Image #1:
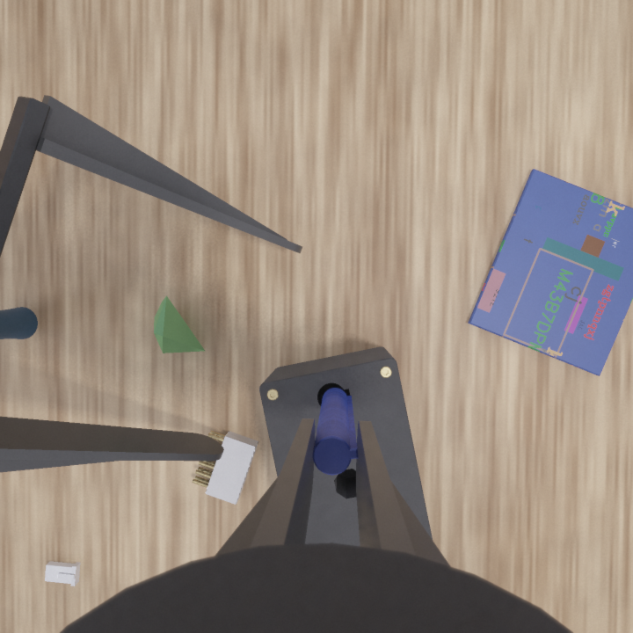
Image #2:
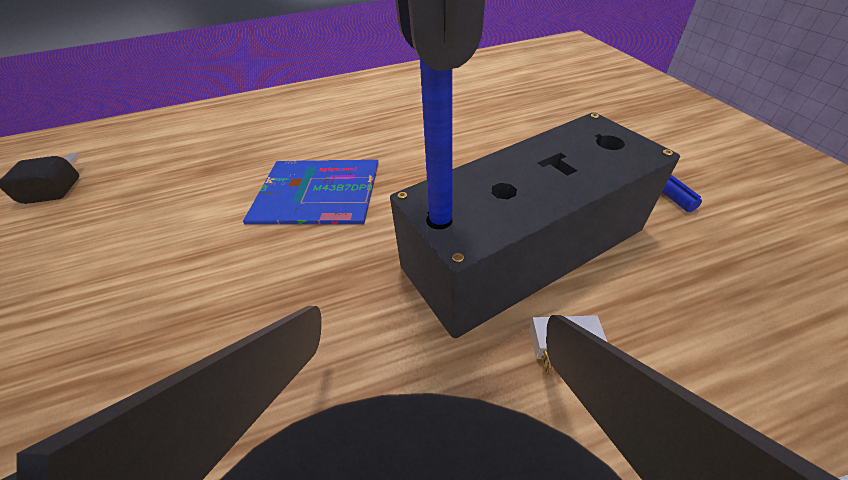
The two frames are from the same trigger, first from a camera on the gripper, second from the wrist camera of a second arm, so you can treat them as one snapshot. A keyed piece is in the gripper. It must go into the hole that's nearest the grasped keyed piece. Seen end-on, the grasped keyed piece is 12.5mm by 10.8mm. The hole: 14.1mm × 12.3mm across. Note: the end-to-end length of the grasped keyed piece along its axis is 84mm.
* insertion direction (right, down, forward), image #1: [0.03, -0.03, 1.00]
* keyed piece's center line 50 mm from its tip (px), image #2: (437, 118)
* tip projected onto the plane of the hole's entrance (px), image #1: (335, 400)

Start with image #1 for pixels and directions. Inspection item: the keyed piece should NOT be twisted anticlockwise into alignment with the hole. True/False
False

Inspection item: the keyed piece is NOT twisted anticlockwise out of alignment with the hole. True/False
True
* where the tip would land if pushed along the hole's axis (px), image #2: (440, 217)
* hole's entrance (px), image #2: (439, 220)

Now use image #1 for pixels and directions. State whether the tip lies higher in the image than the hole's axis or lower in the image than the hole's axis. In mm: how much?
lower, 1.2 mm
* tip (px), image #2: (440, 217)

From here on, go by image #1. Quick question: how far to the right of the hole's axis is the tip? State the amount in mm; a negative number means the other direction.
+1.4
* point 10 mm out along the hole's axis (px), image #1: (331, 401)
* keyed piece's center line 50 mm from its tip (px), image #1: (333, 427)
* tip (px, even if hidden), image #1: (335, 400)
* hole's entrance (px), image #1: (331, 397)
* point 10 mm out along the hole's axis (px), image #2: (438, 203)
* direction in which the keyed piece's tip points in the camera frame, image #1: [0.03, -0.03, 1.00]

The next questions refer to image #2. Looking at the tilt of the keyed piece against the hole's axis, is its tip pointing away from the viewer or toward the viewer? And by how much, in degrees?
0°
